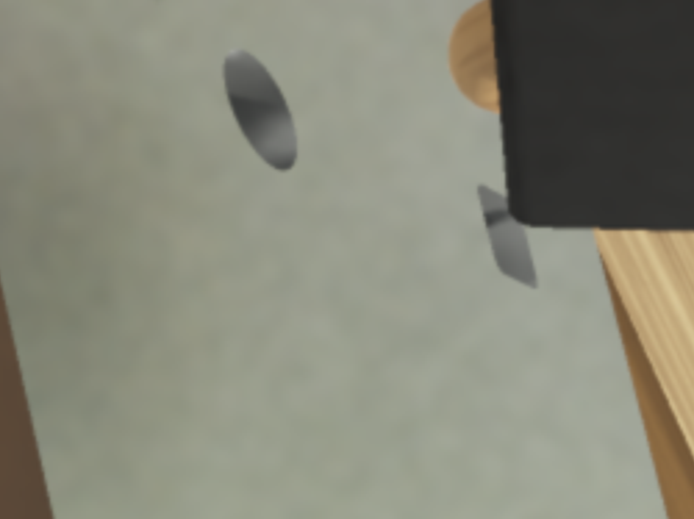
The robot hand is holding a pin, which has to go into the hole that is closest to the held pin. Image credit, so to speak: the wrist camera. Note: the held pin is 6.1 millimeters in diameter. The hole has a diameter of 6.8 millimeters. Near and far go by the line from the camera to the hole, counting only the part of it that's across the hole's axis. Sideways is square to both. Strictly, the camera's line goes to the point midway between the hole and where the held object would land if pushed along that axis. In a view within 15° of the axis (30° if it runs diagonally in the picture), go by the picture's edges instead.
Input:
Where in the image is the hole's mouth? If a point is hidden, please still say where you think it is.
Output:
x=261, y=110

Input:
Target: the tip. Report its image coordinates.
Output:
x=459, y=78

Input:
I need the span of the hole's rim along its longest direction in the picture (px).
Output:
132

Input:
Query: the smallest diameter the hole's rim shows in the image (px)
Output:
52

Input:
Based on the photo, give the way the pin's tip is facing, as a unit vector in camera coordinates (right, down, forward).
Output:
[-0.86, 0.30, 0.42]

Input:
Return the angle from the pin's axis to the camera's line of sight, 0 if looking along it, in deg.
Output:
65.7

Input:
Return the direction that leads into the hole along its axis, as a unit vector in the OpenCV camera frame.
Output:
[-0.90, 0.28, 0.34]

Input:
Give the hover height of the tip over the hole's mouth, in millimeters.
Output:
10

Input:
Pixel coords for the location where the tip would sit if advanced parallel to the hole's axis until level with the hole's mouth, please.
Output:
x=297, y=148

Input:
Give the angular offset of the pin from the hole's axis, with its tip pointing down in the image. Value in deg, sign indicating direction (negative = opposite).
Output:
+3.3

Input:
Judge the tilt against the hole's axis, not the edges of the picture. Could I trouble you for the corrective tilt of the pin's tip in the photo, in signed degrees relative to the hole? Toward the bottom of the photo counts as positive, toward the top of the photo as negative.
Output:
-3.3°

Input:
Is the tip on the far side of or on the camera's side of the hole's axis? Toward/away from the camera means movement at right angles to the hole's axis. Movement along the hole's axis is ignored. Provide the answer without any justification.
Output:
Far side

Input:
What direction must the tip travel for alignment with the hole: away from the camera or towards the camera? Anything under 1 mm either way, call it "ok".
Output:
Towards

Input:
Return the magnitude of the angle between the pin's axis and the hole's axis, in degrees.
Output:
5.0
